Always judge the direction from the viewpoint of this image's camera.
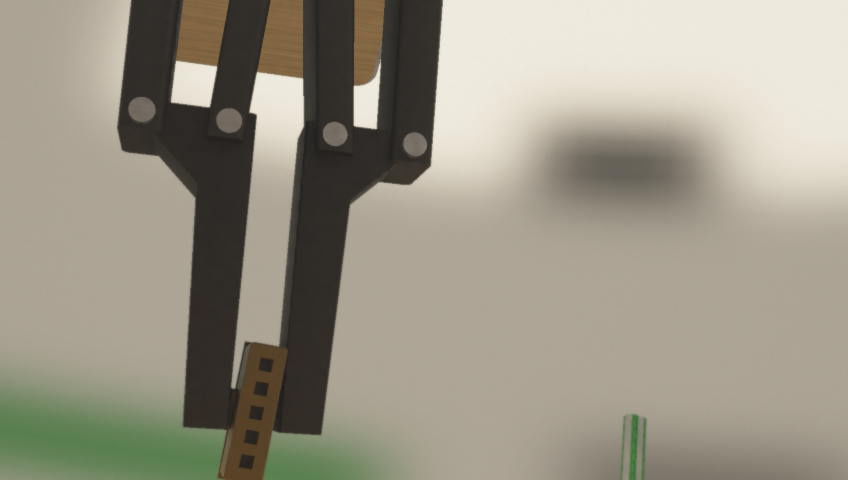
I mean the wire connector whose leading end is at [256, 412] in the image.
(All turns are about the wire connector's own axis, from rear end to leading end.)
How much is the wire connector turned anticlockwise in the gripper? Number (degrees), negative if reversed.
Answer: -6
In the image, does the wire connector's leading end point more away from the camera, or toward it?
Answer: Toward
